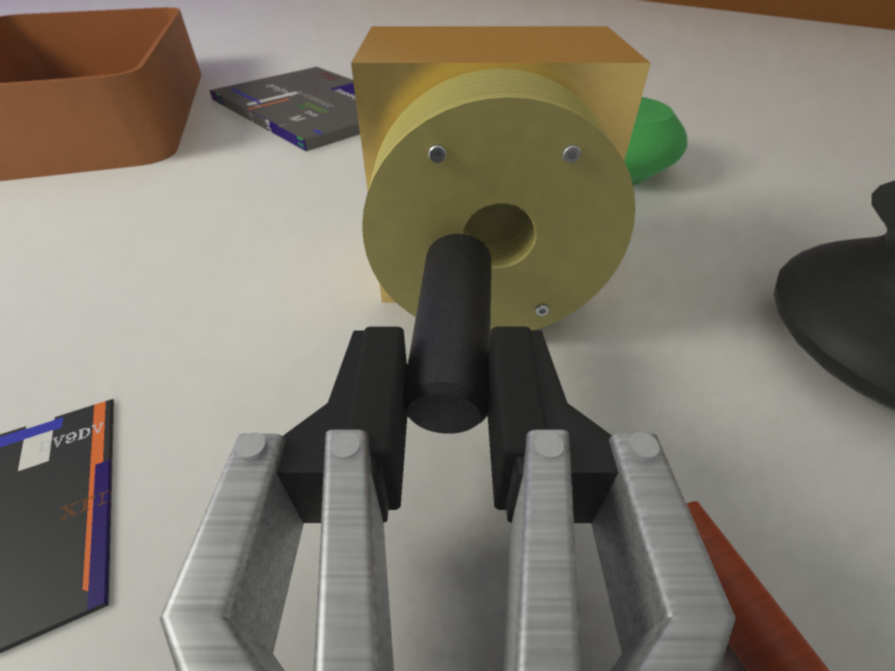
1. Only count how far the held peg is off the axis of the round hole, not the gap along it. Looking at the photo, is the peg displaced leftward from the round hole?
Yes

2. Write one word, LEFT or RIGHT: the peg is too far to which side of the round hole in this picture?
LEFT

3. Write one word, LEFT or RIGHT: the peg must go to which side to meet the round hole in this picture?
RIGHT

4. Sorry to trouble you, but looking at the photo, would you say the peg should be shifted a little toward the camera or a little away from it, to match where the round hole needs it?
toward

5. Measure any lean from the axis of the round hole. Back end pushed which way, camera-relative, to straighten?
Toward the camera.

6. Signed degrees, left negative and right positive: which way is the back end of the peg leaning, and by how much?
-5°
